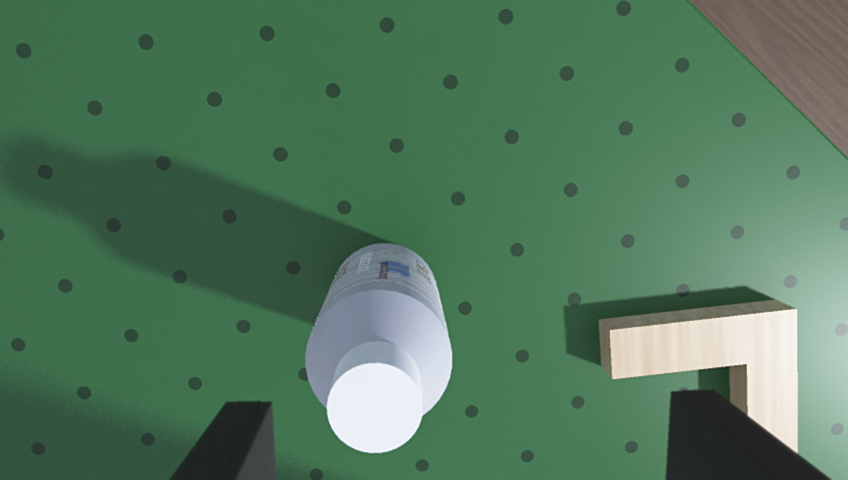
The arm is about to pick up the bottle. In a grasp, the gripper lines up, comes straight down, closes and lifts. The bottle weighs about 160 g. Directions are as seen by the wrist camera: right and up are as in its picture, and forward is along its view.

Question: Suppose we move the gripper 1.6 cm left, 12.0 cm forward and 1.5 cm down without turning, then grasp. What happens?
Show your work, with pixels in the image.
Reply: Open fingertips: [310, 382] and [482, 378]
Their height above the table: 10.5 cm
Way in: clear.
The fingers overlap it by 2.5 cm from their tips.
Width at the pads: 3.2 cm
Once gripped, the pads press on it about 20° from head-on.
Weight: about 160 g
Center of mass: [381, 329], 0.2 cm horizontally from the middle of where it's gripped
The pads can hold that.
Answer: It's held firmly, and lifts cleanly.
